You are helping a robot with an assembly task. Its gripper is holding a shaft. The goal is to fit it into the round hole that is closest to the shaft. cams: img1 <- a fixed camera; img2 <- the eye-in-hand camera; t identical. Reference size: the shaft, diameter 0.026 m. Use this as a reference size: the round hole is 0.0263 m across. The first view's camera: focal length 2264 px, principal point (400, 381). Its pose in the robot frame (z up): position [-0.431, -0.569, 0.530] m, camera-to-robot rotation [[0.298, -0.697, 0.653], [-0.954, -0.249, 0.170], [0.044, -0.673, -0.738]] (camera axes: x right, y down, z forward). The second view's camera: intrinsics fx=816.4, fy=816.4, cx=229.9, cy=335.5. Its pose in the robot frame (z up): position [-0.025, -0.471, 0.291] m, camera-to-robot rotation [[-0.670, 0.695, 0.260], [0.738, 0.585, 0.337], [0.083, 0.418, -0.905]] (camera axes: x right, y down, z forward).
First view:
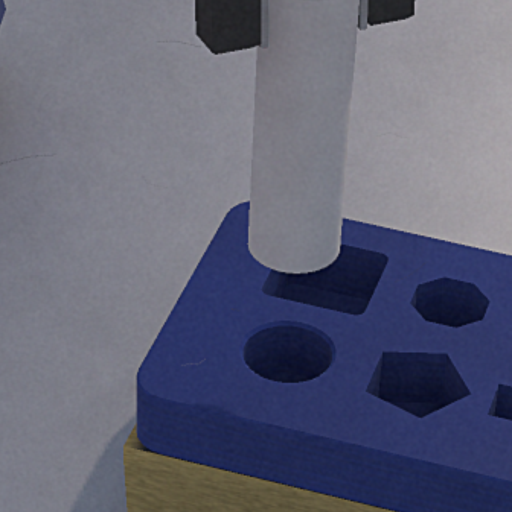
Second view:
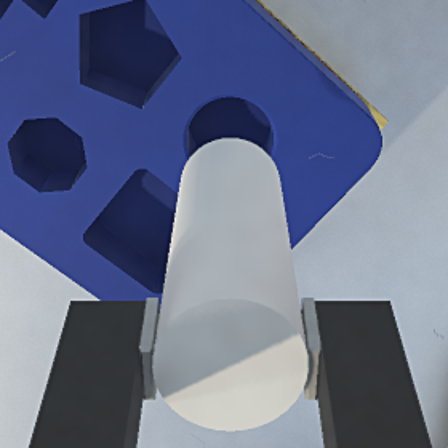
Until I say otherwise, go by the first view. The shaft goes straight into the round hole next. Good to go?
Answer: Yes. It's lined up and straight, so push it straight in.
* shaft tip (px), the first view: (294, 244)
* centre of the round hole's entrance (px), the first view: (287, 351)
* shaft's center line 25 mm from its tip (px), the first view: (298, 172)
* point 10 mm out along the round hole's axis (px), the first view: (289, 325)
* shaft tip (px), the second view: (230, 187)
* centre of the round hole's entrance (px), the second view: (230, 141)
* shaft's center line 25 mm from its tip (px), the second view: (230, 224)
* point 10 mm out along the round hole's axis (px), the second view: (230, 152)
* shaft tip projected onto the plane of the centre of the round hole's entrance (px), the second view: (230, 141)
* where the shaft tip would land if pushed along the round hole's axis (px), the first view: (287, 351)
